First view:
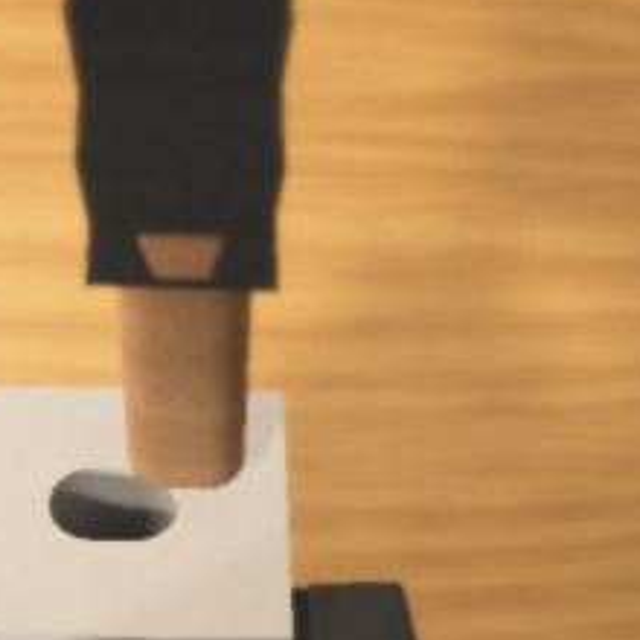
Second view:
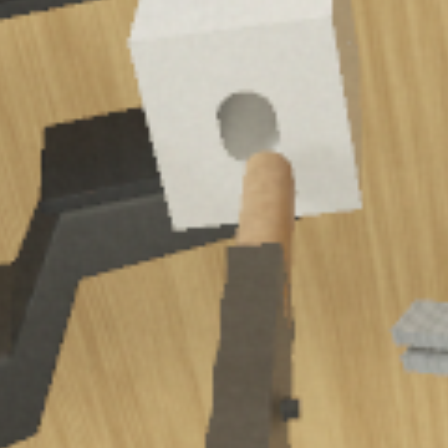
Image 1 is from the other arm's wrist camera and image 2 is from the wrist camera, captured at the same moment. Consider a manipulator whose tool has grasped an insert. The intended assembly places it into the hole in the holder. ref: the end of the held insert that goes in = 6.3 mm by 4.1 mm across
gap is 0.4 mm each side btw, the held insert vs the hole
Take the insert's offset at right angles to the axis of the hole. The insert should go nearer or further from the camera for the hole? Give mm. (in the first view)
Nearer, 1 mm.

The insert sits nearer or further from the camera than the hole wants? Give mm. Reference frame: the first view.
Further, 1 mm.

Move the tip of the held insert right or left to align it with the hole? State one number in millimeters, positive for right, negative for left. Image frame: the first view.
-4
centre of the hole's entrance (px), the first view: [113, 503]
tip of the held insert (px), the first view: [186, 459]
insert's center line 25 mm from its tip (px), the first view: [182, 69]
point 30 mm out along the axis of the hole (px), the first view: [75, 30]
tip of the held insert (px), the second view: [270, 180]
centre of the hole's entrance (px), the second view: [248, 127]
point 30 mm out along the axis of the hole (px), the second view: [224, 359]
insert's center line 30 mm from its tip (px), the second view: [251, 424]
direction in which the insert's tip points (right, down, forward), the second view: [-0.01, -0.56, 0.83]
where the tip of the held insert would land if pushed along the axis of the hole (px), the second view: [271, 165]
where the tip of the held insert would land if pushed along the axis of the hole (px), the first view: [186, 486]

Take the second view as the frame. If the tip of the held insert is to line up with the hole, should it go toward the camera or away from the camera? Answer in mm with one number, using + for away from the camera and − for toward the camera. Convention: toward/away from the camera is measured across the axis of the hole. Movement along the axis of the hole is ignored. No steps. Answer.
-4

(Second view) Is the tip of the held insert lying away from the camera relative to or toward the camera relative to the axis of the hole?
away
